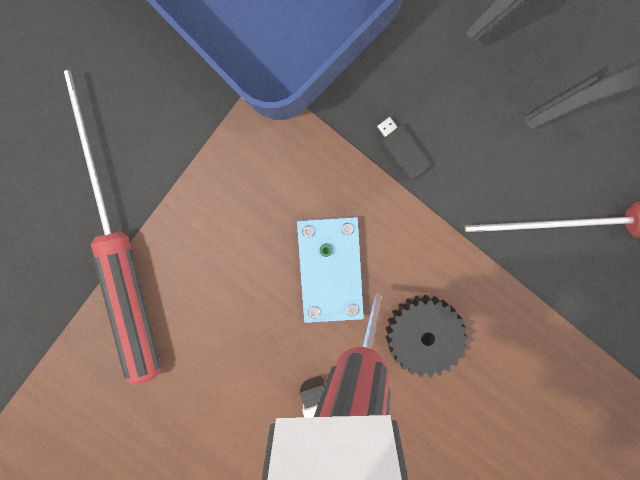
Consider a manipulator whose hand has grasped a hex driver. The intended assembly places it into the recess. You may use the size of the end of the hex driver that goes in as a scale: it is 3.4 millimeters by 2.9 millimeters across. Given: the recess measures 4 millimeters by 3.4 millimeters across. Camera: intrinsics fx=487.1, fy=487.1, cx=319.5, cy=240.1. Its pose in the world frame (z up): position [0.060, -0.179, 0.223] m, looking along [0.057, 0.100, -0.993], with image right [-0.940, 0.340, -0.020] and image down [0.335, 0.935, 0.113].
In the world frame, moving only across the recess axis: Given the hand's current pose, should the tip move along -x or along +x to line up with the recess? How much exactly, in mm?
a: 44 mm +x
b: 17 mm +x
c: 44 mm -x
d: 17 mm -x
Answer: b

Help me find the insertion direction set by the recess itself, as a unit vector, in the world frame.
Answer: [0.00, 0.00, -1.00]

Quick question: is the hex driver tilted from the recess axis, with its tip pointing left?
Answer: no

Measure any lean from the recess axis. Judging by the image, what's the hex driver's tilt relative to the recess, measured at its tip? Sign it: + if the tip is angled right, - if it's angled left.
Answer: 9°

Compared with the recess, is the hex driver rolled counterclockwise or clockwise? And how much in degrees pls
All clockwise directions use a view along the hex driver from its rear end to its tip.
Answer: Can't tell exactly from this view: probably between 26° clockwise and 10° counterclockwise. A closer look or another angle would help.

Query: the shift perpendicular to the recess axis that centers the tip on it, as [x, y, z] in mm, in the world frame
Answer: [17.5, -29.4, 0.0]

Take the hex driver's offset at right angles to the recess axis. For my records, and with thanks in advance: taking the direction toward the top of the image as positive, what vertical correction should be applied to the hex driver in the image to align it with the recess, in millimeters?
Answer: +22 mm

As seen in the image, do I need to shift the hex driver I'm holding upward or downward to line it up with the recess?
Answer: upward

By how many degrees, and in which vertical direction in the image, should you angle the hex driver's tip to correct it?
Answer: 4° down

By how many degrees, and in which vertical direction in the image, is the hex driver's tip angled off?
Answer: 4° up

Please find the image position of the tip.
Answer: (378, 295)

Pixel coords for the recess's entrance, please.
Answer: (326, 250)

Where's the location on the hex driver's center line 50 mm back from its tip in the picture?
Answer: (370, 332)

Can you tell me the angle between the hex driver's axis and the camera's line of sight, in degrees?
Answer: 18°

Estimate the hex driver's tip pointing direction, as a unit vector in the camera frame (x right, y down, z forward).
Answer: [0.18, -0.19, 0.97]

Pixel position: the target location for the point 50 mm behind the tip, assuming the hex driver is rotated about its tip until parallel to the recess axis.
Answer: (391, 323)

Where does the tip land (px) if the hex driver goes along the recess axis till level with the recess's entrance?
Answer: (377, 292)
